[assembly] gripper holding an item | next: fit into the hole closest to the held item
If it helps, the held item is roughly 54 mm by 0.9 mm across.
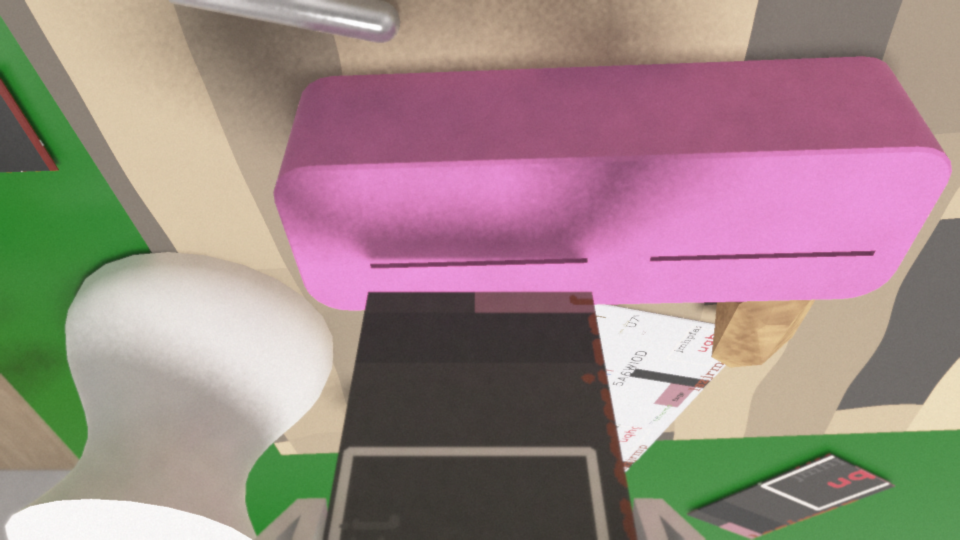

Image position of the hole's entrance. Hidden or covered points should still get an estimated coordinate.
(478, 263)
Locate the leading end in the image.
(480, 292)
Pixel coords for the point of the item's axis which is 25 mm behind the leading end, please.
(480, 368)
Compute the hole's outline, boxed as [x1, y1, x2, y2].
[371, 258, 586, 268]
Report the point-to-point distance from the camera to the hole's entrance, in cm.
18.3 cm
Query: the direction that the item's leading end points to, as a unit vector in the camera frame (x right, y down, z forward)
[0.00, -0.63, 0.78]
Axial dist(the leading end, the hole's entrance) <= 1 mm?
no
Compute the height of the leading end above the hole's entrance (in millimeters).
10.6
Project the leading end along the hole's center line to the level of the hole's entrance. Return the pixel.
(480, 259)
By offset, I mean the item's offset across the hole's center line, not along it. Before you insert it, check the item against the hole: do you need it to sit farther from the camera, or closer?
Farther
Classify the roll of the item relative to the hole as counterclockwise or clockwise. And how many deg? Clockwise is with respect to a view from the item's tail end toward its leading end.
3 degrees clockwise
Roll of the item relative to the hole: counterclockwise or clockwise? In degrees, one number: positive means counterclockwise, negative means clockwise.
-3
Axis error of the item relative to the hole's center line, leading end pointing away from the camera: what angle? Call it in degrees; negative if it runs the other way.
10
